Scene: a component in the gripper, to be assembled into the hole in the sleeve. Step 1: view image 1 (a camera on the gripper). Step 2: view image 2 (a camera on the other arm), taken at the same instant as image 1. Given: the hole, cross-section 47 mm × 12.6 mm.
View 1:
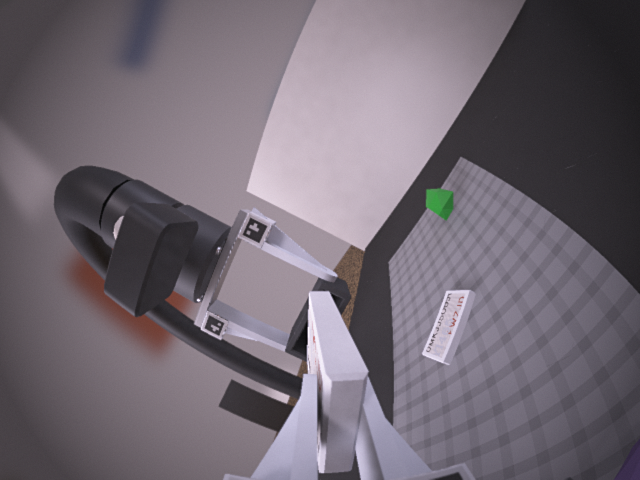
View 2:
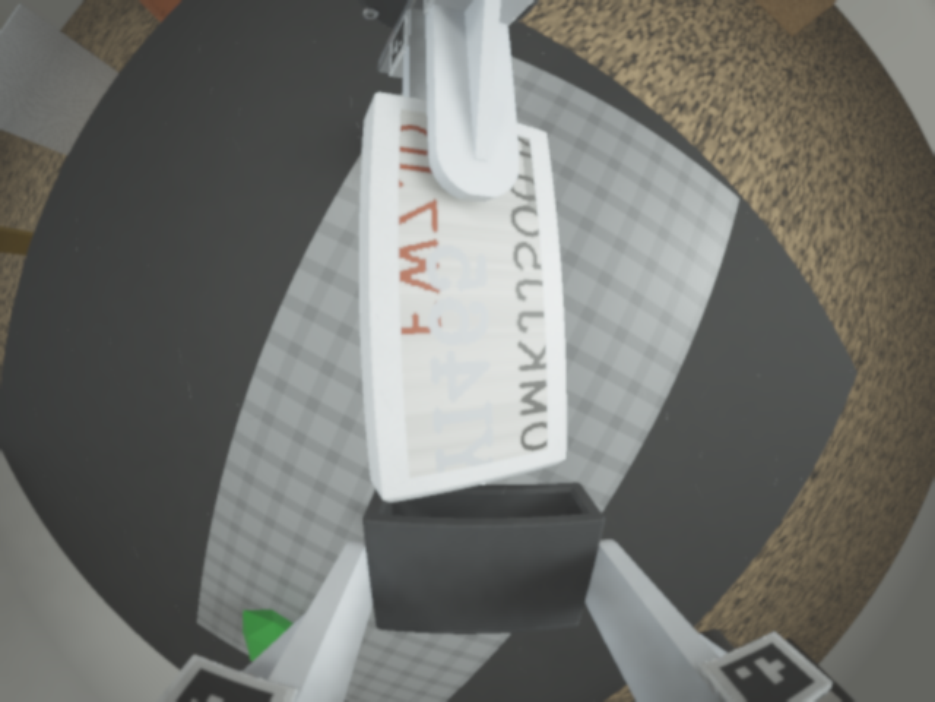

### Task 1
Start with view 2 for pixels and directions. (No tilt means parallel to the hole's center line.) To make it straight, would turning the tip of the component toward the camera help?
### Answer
No

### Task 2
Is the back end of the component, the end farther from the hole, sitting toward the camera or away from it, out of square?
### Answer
Away from it

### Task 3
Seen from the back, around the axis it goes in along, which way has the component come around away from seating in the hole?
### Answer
Counterclockwise

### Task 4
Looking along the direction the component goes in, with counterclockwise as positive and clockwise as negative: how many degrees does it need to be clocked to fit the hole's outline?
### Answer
-25°

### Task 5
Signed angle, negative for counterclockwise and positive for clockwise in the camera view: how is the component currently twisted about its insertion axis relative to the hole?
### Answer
-25°

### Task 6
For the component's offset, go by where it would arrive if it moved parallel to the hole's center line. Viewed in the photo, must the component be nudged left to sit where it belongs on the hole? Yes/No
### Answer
No

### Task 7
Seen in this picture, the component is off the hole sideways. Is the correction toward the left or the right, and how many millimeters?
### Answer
Toward the right, 3 mm

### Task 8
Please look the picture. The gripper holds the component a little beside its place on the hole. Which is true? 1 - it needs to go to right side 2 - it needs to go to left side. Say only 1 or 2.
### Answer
1

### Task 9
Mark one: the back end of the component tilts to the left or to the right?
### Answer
left
